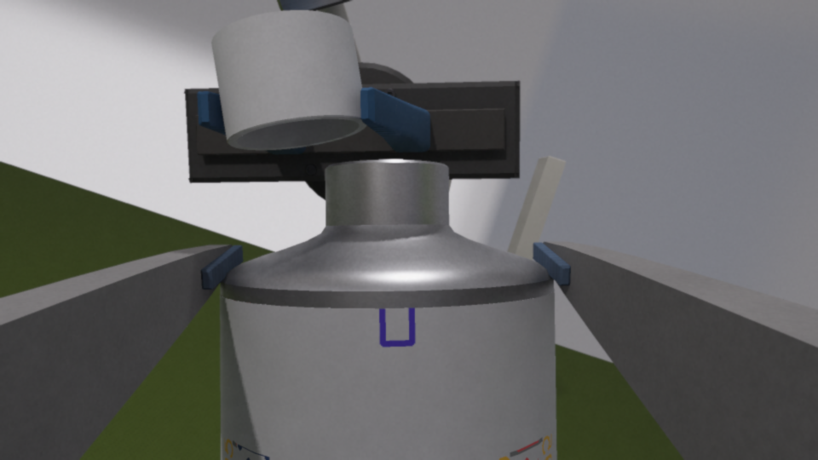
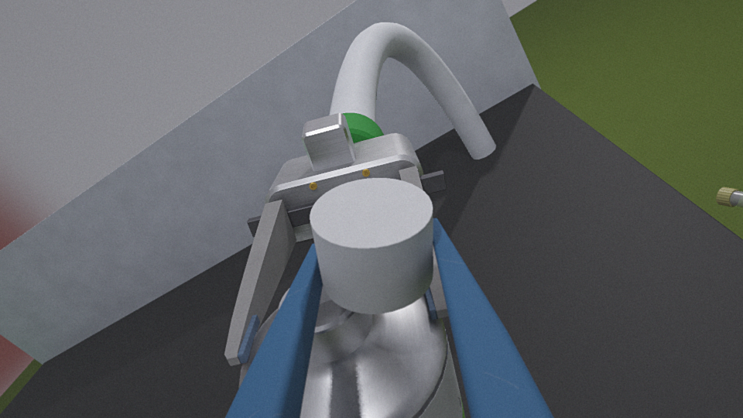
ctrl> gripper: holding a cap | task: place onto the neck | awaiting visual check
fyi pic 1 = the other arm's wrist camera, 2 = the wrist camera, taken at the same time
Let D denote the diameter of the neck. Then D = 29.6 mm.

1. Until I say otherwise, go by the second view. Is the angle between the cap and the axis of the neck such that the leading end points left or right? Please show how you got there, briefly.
Leading end at (377, 272)
20 mm back along its center line: (372, 220)
If it were straight, that would be at (361, 222)
The difference has a component of 10.3 px right
At about 3.47 px/mm, that's 10.3 / 3.47 = 3.0 mm
Its rear end leans asin(3.0 / 20) = 9° that way, so its leading end points left
Answer: Left

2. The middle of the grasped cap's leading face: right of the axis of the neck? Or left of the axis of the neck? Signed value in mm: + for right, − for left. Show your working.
Leading end at (377, 272), neck at (319, 298)
Gap along the axis ≈ 8.6 mm
Pushed straight on, it lands at (383, 291)
Its miss has a component of 62.6 px right
Scale that way ≈ 3.07 px/mm
Offset = 62.6 / 3.07 = 20.4 mm
Answer: 20.4

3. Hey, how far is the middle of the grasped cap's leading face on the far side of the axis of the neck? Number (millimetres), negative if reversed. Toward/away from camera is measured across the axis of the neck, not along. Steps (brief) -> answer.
The second view: leading end at (377, 272), neck at (319, 298)
The first view: leading end at (299, 134), neck at (387, 167)
Let g be the gap along the axis, d the offset away from the second view's camera, and s the offset to the right in the second view
s ≈ 20.4 mm
In the second view it looks -0.4 mm out along the axis: 0.75 g + 0.66 d - 0.06 s = -0.4
In the first view it looks 8.1 mm out along the axis: 0.99 g + 0.11 d + 0.02 s = 8.1
Solving: g = 8.7 mm, d = -8.7 mm
Answer: -8.7
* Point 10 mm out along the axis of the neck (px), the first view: (386, 125)
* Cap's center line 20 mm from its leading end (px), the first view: (286, 55)
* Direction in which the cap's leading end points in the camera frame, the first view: [0.16, 0.99, -0.03]
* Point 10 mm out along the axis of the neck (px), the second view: (309, 276)
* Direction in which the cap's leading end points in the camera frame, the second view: [0.08, 0.83, 0.55]
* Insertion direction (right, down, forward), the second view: [0.23, 0.81, 0.53]
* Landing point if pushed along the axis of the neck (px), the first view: (299, 169)

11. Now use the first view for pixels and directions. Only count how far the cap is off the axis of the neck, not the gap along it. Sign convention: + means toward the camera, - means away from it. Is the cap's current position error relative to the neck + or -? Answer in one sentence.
The error is -.

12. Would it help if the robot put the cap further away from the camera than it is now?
No

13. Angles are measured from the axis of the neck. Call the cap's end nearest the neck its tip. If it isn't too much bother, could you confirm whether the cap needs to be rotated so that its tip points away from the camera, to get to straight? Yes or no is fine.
Yes
